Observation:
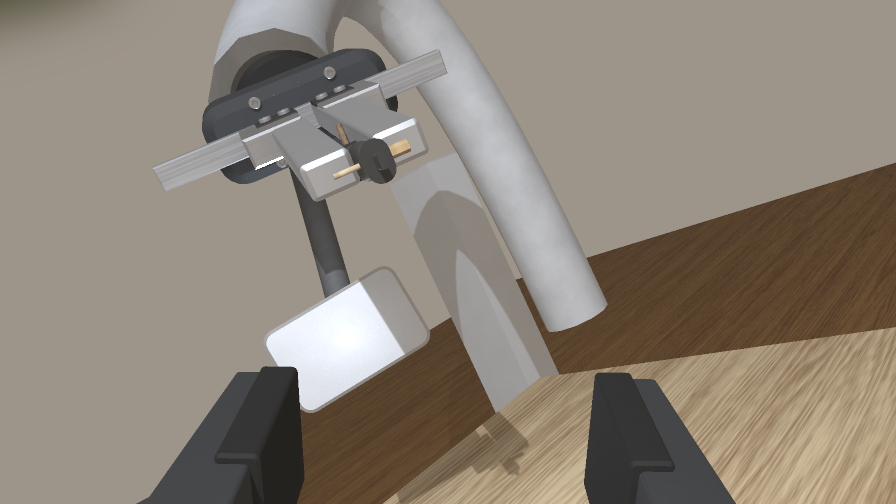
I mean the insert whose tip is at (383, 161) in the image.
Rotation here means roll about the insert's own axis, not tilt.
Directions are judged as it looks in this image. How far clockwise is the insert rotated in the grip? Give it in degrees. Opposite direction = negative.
0.0
